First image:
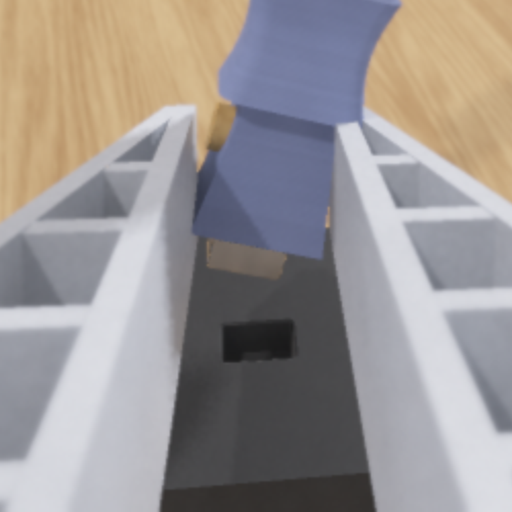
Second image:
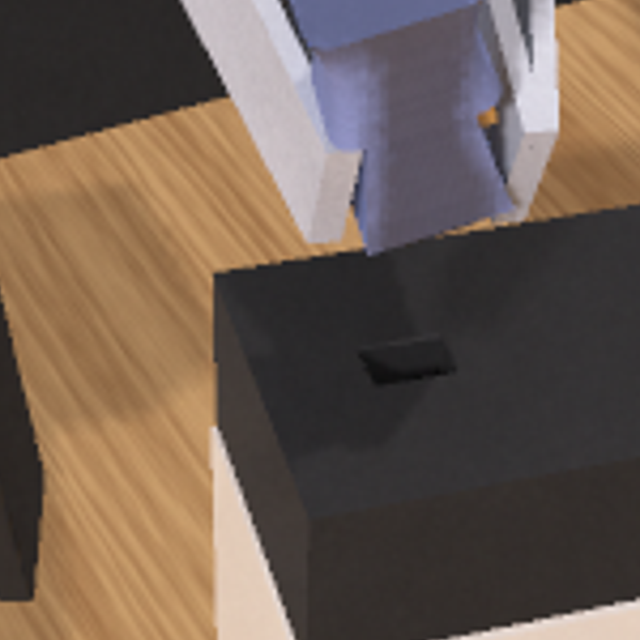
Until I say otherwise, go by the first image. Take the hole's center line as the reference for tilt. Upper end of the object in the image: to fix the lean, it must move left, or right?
left
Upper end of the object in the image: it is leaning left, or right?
right
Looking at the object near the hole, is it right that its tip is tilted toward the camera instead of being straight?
Yes
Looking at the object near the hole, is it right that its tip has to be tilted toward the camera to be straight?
No
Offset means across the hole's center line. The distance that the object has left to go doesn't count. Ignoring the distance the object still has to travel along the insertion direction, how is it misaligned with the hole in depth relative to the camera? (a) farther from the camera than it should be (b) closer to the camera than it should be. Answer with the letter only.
b
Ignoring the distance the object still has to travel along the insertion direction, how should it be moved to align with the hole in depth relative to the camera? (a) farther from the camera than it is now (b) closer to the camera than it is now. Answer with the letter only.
a
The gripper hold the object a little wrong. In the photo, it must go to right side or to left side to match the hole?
Right side
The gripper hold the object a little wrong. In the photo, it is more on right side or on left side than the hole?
Left side
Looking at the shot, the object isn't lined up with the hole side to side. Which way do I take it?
Right
